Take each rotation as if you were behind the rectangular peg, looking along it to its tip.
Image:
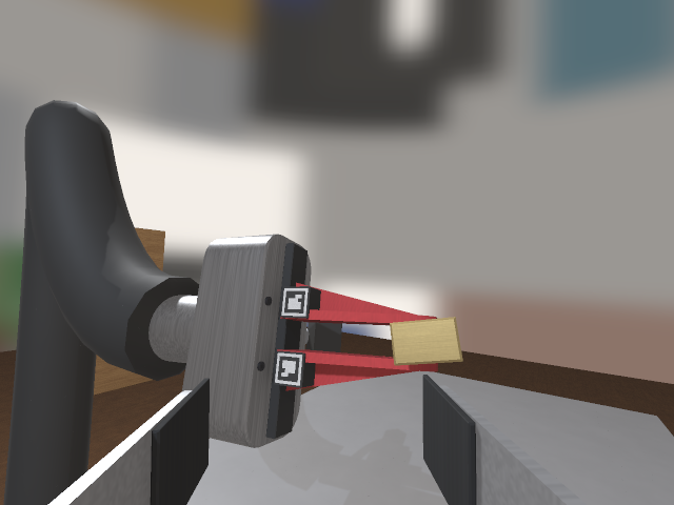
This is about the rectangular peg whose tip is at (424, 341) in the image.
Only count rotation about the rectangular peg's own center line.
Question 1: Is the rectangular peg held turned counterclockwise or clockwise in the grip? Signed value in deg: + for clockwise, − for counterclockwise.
+8
